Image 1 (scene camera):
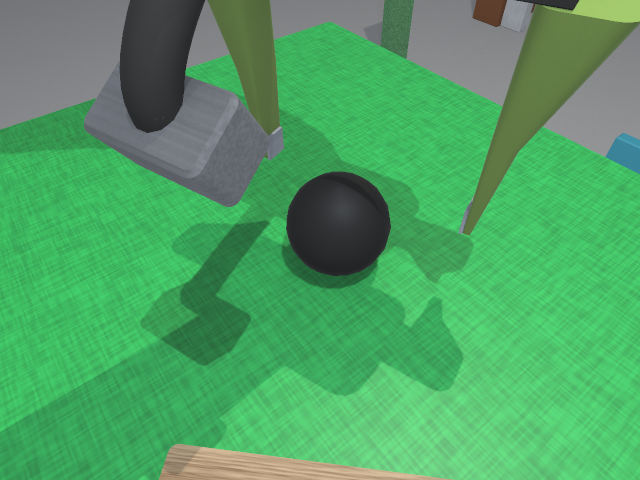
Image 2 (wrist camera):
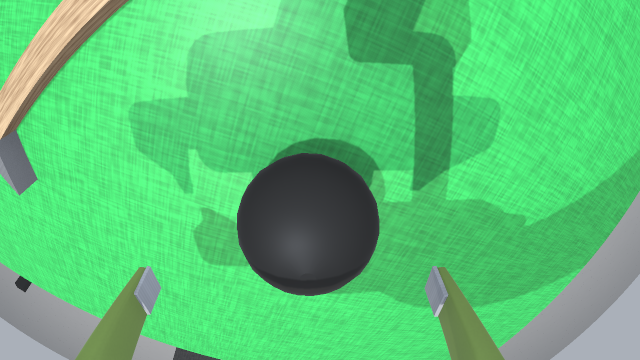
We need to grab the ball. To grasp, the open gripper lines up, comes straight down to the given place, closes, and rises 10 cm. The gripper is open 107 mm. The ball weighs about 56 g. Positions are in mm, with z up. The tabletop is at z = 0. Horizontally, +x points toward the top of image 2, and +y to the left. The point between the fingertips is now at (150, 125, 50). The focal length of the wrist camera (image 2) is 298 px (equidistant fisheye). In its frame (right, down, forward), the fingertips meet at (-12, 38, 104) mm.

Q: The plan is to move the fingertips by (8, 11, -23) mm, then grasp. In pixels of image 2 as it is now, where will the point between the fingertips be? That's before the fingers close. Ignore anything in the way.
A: (263, 227)

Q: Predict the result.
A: It's held firmly, and lifts cleanly.

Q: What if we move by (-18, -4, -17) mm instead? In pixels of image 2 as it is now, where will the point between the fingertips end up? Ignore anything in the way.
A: (301, 281)

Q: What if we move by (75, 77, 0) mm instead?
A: (43, 102)

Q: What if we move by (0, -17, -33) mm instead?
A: (329, 226)

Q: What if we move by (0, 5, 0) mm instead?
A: (273, 284)

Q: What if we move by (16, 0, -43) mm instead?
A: (289, 185)
